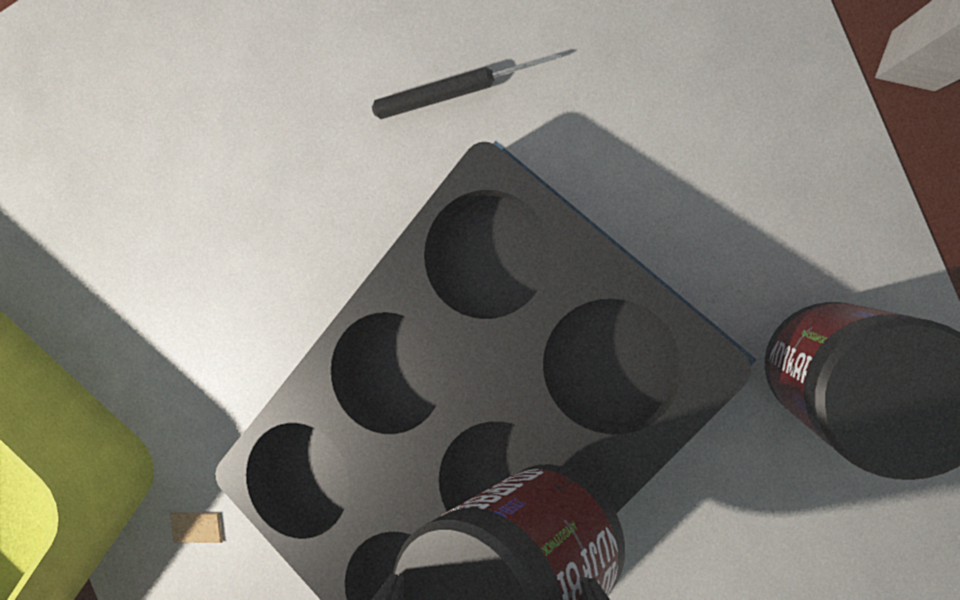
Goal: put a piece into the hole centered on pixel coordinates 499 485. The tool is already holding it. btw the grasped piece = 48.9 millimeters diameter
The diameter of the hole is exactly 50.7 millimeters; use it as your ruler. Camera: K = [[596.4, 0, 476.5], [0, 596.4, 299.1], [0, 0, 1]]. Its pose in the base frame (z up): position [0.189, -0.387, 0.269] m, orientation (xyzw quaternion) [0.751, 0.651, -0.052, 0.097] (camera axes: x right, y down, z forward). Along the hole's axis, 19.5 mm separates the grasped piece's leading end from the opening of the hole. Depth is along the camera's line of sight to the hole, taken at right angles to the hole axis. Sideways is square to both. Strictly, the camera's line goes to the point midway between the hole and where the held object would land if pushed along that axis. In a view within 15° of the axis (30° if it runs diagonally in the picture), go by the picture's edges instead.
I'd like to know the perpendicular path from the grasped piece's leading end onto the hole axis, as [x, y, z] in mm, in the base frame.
[-11.4, -24.5, -2.1]

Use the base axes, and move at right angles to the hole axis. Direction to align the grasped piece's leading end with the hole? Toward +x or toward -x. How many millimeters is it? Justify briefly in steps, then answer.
Move to the right ≈ -26.7 mm, along [0.56, 0.83, 0.08]
Move further from the camera ≈ 4.2 mm, along [0.83, -0.56, 0.02]
x: -26.7 × 0.56 + 4.2 × 0.83 = -11.5 mm
Answer: -x, 11.5 mm

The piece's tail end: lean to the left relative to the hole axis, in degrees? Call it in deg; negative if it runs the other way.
15

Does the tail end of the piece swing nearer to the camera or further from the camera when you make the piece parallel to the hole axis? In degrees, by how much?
nearer, 8°

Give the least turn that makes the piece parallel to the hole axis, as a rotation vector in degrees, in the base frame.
[-16, 2, -1]

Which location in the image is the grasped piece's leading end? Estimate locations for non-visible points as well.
[558, 532]

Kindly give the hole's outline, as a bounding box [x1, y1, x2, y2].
[438, 421, 564, 549]

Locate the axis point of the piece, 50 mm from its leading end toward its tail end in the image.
[484, 596]

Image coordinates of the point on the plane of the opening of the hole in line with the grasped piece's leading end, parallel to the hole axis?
[565, 512]
